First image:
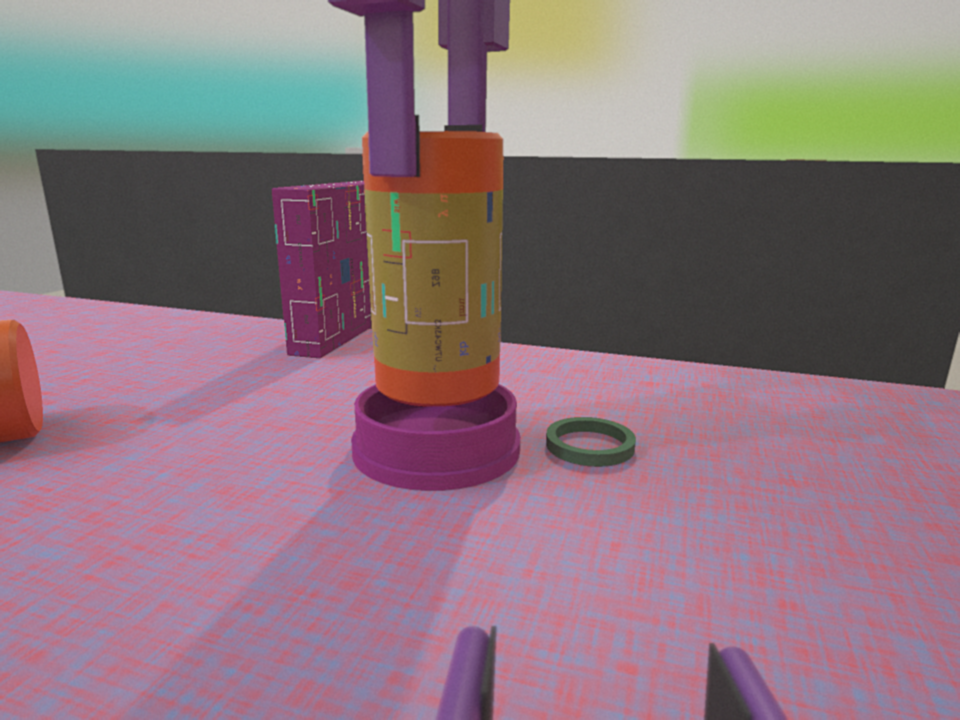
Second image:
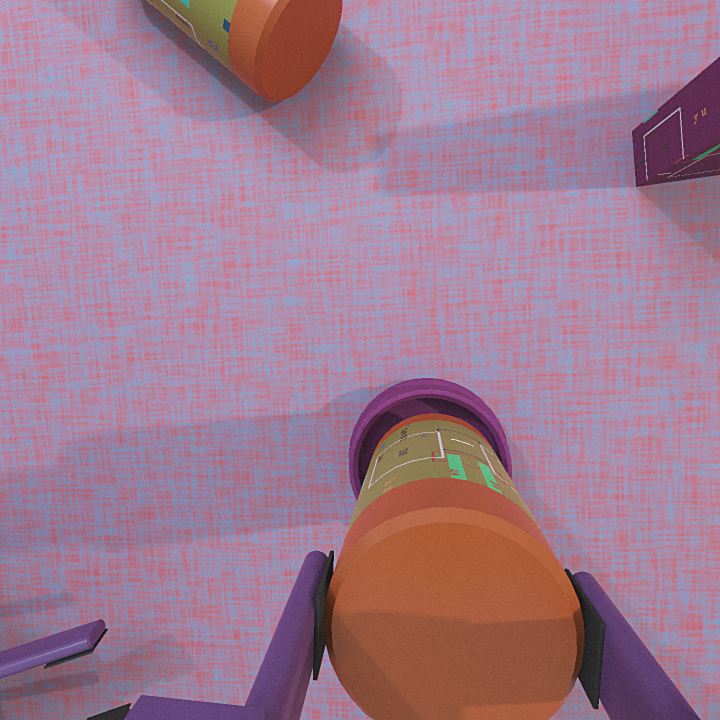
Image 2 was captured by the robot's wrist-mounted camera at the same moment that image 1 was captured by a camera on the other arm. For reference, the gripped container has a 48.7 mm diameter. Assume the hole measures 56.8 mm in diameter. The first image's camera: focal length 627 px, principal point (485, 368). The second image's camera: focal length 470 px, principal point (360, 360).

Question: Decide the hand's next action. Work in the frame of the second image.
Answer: It's lined up and straight, so push it straight in.
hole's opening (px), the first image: (436, 399)
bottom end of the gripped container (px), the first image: (437, 384)
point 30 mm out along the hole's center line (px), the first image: (435, 325)
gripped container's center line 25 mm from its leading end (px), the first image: (436, 323)
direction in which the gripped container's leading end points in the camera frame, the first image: [-0.01, 0.94, 0.34]
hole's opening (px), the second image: (429, 470)
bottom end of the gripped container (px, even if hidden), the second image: (433, 475)
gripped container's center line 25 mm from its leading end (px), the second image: (436, 500)
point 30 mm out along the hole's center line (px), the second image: (433, 498)
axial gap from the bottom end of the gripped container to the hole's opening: 5.8 mm
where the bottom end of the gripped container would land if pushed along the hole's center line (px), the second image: (432, 470)
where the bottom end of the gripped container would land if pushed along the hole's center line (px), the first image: (438, 398)
